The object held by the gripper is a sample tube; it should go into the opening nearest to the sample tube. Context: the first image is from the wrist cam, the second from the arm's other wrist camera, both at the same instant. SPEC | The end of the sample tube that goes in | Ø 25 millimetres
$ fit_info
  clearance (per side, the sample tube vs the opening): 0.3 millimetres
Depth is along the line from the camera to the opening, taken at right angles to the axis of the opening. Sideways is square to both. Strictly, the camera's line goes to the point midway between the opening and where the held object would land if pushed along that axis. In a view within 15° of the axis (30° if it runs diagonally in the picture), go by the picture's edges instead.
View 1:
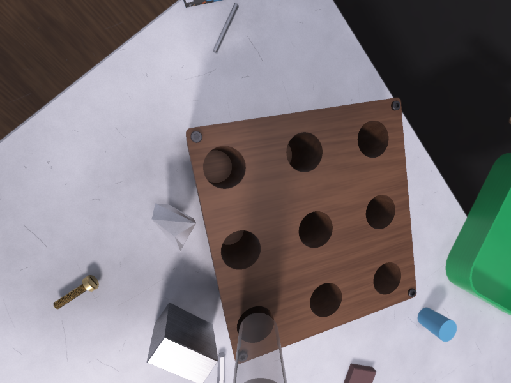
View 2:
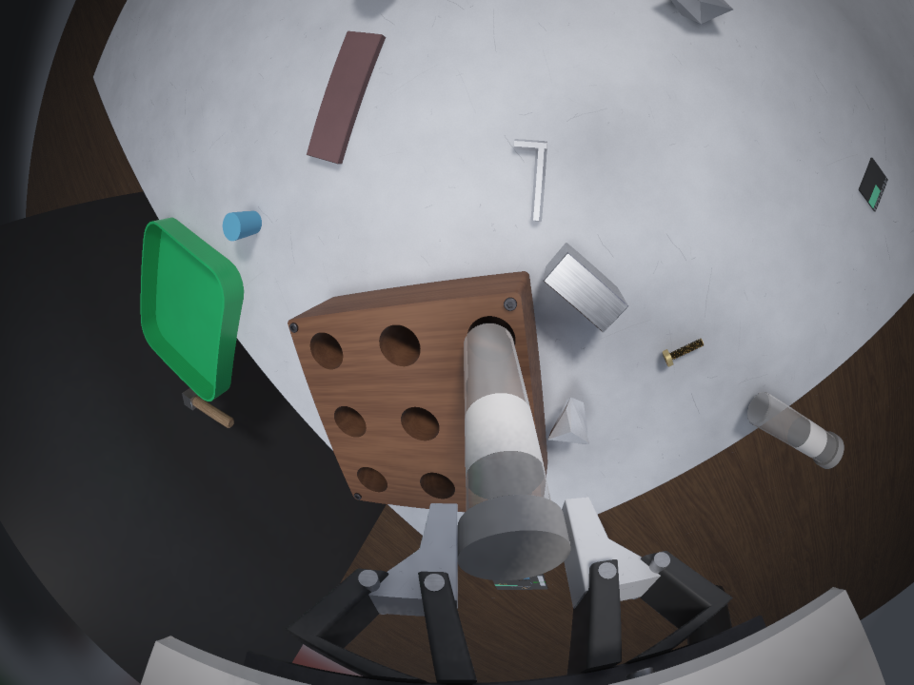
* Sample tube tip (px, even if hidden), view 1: (258, 331)
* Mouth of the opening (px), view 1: (255, 324)
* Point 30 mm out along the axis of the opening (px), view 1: (270, 358)
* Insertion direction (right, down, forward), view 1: [-0.26, -0.11, 0.96]
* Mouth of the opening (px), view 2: (491, 339)
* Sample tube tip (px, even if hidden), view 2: (488, 344)
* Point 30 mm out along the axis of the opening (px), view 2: (478, 364)
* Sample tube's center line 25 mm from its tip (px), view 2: (492, 373)
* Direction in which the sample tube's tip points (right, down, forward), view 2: [0.00, -0.48, 0.88]
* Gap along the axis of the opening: 7.2 mm
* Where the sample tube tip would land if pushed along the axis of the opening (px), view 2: (491, 339)
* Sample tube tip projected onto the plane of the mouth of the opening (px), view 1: (255, 324)

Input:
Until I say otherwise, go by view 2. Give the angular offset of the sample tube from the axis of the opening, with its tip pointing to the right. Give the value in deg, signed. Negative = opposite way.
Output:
-16

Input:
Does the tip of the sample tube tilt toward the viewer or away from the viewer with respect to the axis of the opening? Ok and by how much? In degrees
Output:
0 deg

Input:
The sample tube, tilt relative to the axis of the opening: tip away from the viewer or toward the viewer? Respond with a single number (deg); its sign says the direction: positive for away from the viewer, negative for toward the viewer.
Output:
0
